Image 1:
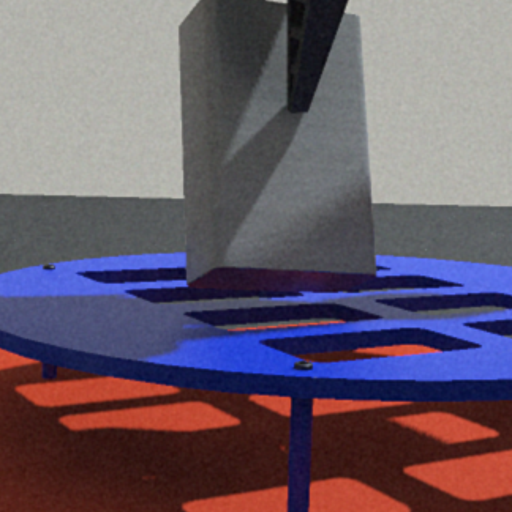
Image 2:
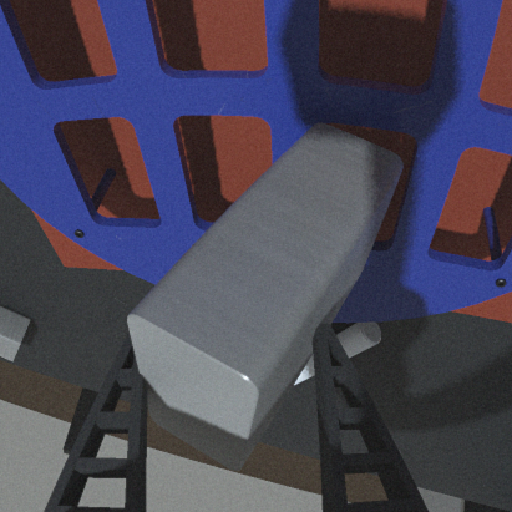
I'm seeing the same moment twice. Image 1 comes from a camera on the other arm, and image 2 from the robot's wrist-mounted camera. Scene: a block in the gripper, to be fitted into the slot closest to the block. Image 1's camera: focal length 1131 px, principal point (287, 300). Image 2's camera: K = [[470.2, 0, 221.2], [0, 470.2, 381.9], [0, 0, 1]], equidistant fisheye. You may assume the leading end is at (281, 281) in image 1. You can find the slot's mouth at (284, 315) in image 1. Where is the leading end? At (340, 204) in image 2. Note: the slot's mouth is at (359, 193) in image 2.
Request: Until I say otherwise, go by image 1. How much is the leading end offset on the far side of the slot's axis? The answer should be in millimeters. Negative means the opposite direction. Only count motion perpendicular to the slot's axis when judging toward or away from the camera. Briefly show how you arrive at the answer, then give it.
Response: Image 1: leading end at (281, 281), slot at (284, 315)
Image 2: leading end at (340, 204), slot at (359, 193)
Let g be the gap along the axis, d the offset away from image 1's camera, and s the offset to the right in image 1
s ≈ -0.9 mm
In image 1 it looks 9.6 mm out along the axis: 0.98 g + 0.17 d = 9.6
In image 2 it looks -5.5 mm across the axis (right is positive): -0.81 d + 0.59 s = -5.5
Solving: g = 8.7 mm, d = 6.1 mm
Answer: 6.1
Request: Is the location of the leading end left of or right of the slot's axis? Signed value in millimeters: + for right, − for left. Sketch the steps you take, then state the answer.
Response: Leading end at (281, 281), slot at (284, 315)
Gap along the axis ≈ 8.6 mm
Pushed straight in, it lands at (280, 311)
Its miss has a component of 3.4 px left
Scale that way ≈ 3.6 px/mm
Offset = 3.4 / 3.6 = 0.9 mm
Answer: -0.9
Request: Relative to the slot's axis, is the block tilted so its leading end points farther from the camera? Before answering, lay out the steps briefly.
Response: If it were straight, the block would be seen about 82° from end-on
It's seen about 102° from end-on
Its tail end leans 102 - 82 = 20° farther from the camera, so its leading end points closer to the camera
Answer: No
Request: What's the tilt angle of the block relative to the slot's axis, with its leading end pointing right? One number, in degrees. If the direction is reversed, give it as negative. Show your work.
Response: Leading end at (281, 281)
50 mm back along its center line: (273, 111)
If it were straight, that would be at (287, 100)
The difference has a component of 14.2 px left
At about 3.57 px/mm, that's 14.2 / 3.57 = 4.0 mm
Its tail end leans asin(4.0 / 50) = 5° that way, so its leading end points right
Answer: 5
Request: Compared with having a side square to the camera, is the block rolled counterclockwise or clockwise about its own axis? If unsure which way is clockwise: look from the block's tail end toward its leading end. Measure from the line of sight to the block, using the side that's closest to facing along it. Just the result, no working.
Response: Counterclockwise
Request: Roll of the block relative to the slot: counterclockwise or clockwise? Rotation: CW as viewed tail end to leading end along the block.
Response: Clockwise
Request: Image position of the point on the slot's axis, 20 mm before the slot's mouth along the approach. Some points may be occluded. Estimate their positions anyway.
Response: (286, 243)
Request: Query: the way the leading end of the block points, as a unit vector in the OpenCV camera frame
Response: [0.05, 0.98, -0.19]
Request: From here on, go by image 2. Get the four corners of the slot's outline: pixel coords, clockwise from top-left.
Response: (316, 121), (420, 135), (390, 252), (309, 241)
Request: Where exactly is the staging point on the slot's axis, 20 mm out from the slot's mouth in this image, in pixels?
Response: (357, 239)
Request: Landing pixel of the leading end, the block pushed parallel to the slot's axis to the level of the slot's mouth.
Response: (341, 185)
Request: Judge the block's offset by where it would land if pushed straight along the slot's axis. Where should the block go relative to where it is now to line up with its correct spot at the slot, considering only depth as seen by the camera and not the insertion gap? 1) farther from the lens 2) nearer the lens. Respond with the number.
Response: 1
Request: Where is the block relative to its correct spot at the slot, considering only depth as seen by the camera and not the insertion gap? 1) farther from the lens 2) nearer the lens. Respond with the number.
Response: 2
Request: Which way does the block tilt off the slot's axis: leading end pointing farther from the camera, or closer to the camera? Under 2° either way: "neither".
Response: Farther
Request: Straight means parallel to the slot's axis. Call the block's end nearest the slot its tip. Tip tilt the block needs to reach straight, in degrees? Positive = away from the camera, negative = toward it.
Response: -8°
